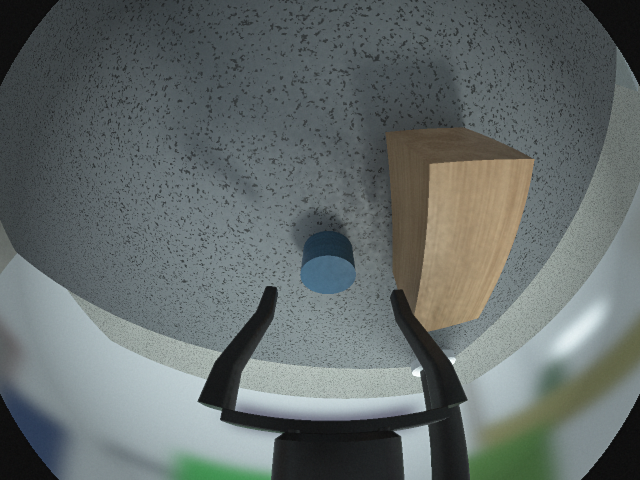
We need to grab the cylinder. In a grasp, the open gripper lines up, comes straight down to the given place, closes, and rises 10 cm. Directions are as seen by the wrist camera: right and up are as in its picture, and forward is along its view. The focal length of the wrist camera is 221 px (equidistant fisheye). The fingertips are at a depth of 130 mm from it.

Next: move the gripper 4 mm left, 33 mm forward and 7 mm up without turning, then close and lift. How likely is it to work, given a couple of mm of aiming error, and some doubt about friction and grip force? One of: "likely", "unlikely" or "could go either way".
could go either way
